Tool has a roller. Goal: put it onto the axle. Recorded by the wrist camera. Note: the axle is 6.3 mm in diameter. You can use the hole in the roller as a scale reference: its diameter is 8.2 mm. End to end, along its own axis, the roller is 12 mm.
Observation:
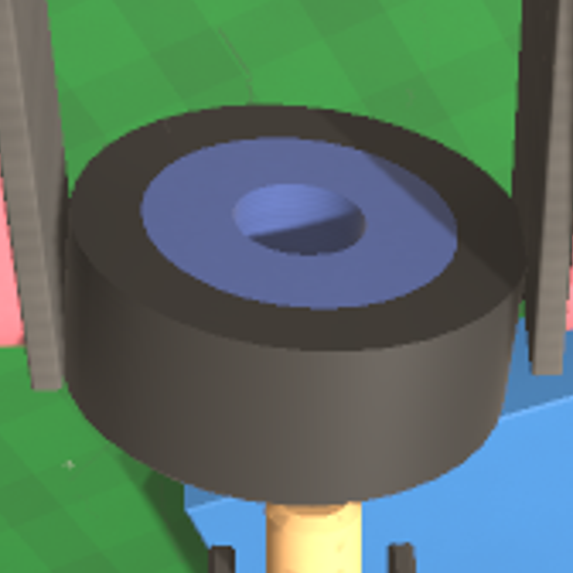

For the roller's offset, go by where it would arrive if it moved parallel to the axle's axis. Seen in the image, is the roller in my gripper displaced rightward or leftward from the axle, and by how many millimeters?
Leftward, 2.0 mm
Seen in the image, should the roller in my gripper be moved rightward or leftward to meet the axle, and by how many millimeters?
Rightward, 2.0 mm
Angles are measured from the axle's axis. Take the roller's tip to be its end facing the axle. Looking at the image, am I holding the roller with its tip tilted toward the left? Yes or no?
Yes
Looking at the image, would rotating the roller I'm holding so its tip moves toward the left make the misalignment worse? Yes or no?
Yes
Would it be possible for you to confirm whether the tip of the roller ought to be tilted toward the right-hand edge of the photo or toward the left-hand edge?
It ought to be tilted toward the right-hand edge.
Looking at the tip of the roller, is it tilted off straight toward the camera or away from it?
Away
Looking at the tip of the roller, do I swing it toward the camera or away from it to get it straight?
Toward
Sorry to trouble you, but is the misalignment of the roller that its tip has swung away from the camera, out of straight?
Yes
